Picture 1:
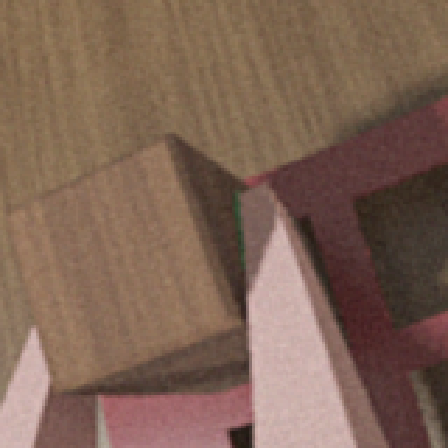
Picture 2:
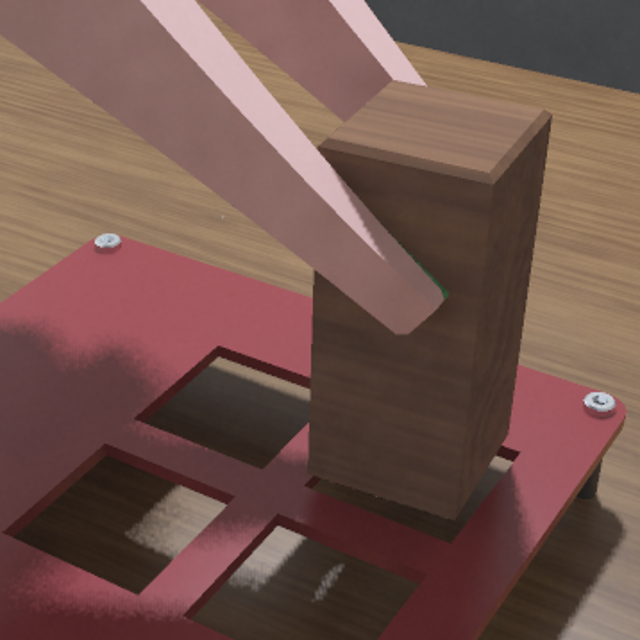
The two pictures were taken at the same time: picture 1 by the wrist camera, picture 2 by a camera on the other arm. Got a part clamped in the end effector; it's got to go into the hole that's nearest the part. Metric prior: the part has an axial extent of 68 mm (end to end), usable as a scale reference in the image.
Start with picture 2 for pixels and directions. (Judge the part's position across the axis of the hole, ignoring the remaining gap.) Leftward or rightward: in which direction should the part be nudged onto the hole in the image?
Rightward

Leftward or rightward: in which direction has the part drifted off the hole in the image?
Leftward

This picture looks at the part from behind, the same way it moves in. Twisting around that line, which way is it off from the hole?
Counterclockwise.

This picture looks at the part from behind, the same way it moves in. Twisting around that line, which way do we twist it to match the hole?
Clockwise.

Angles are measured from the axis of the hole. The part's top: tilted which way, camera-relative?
Away from the camera.

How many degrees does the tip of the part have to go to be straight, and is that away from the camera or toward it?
2°, away from the camera

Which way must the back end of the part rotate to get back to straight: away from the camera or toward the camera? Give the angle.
Toward the camera, 2°
